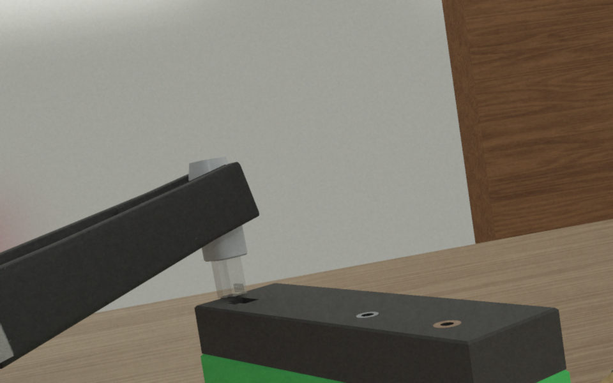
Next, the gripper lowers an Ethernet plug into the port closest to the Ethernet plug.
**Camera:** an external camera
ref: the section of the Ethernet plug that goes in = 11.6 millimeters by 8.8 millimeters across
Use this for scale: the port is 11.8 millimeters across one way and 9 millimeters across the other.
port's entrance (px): [243, 300]
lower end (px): [232, 295]
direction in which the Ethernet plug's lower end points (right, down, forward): [0.18, 0.98, 0.02]
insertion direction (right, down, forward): [0.15, 0.98, 0.09]

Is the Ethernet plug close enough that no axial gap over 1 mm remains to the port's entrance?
yes
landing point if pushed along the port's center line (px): [233, 296]

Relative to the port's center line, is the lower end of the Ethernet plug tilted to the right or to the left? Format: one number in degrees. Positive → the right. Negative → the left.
+2

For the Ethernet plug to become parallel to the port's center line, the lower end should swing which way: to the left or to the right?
left

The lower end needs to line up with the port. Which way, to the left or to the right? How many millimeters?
right, 3.7 mm

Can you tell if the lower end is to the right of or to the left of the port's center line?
left

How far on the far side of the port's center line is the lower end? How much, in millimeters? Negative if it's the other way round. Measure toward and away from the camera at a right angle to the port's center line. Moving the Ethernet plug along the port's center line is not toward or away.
+11.6

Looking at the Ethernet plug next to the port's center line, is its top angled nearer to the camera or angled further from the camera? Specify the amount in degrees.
further, 4 deg

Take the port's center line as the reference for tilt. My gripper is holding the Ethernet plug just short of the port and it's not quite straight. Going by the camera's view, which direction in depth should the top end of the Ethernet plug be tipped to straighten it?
Toward the camera
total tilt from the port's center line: 4 deg
